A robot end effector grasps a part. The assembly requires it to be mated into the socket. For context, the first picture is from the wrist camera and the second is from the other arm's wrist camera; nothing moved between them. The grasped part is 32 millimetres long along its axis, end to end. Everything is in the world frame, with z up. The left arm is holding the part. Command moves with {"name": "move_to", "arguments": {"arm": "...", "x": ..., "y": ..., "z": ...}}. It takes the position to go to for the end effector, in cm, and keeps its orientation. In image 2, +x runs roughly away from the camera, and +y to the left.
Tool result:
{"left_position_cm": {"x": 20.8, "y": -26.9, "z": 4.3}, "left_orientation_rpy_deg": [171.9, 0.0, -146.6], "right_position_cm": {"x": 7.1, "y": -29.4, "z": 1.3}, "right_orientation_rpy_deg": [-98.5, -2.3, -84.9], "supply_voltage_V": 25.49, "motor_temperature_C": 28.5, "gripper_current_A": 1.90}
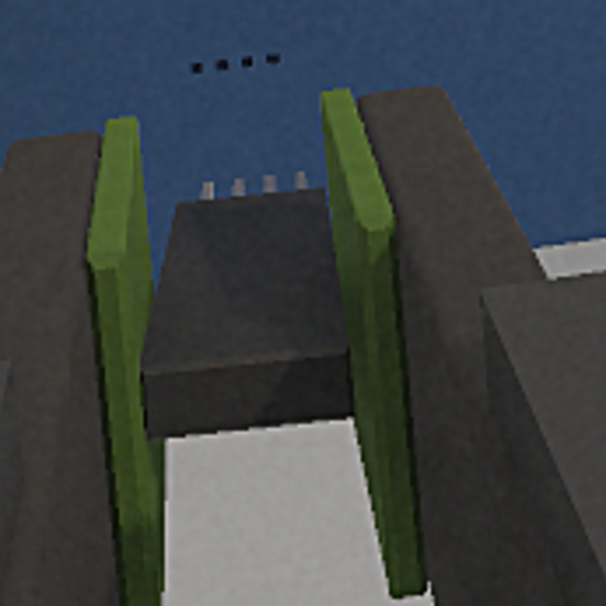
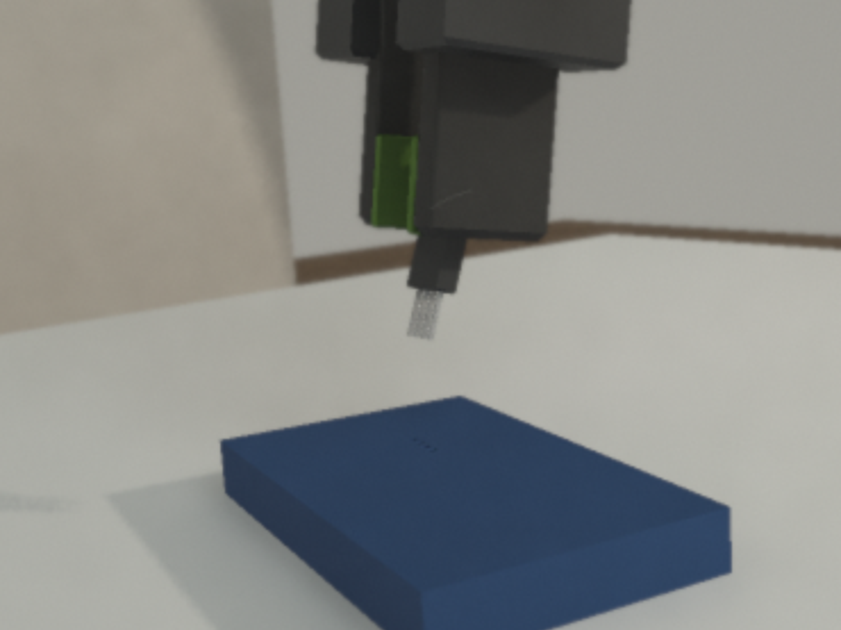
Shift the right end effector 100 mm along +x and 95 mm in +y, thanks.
{"name": "move_to", "arguments": {"arm": "right", "x": 17.1, "y": -19.9, "z": 1.3}}

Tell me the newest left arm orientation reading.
[171.9, 0.0, -146.6]
